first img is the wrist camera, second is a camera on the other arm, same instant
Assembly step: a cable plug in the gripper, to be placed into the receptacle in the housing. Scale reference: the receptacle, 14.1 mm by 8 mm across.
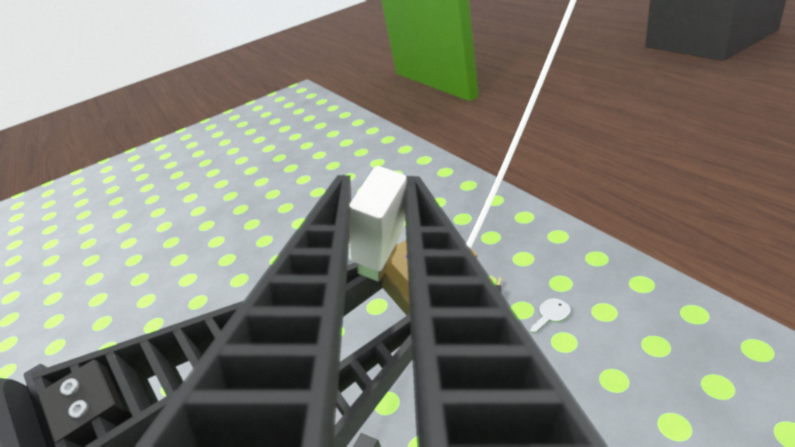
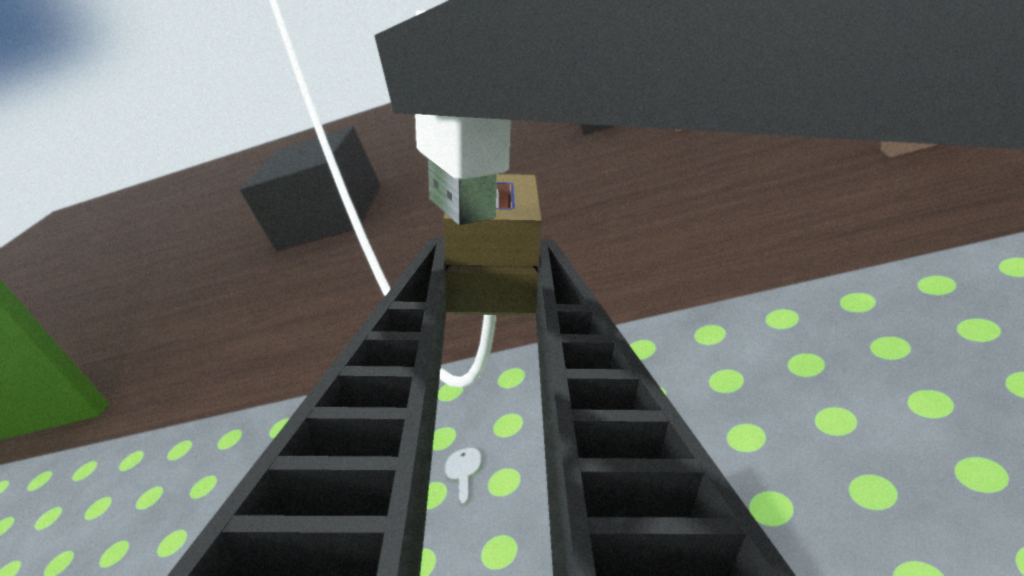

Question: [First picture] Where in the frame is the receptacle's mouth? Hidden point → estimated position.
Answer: (430, 254)
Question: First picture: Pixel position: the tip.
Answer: (377, 261)
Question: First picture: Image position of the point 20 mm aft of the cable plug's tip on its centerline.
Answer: (378, 222)
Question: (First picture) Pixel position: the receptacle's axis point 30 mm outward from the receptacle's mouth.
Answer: (439, 195)
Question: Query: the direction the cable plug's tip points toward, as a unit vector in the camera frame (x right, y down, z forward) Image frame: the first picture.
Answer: [-0.04, 0.62, 0.78]
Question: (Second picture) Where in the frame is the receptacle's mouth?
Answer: (493, 195)
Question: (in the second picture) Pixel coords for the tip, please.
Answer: (461, 208)
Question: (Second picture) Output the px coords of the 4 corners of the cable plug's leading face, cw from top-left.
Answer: (428, 199), (464, 193), (496, 218), (458, 226)
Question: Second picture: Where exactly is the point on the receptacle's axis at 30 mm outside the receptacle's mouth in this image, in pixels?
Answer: (495, 50)
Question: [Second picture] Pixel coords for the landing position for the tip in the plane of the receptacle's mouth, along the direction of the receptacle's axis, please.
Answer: (462, 229)
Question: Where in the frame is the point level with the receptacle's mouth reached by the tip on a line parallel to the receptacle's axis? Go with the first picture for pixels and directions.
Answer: (377, 268)
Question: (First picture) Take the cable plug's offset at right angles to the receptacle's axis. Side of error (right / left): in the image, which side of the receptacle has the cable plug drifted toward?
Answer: Left
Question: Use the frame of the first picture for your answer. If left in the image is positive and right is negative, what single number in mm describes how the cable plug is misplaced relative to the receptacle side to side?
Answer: +17.3 mm
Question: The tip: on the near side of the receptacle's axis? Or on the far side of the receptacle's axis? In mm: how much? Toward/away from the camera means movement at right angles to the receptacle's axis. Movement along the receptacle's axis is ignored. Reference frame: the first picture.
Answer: Near side, 7.8 mm
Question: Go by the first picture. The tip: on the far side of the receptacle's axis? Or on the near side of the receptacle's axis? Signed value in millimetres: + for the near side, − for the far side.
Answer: +7.8
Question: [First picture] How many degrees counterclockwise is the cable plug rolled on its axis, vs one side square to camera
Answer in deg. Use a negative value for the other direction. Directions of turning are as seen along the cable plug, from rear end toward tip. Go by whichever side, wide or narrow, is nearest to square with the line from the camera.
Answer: -25
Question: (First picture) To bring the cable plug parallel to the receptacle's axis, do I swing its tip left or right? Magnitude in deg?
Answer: 0°
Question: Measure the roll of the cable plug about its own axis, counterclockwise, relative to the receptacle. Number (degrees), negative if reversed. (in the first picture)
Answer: +28
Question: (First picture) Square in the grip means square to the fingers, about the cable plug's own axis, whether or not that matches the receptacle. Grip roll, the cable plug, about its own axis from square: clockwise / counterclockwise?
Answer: Clockwise
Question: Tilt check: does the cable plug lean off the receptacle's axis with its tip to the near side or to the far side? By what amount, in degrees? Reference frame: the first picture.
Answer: 0°
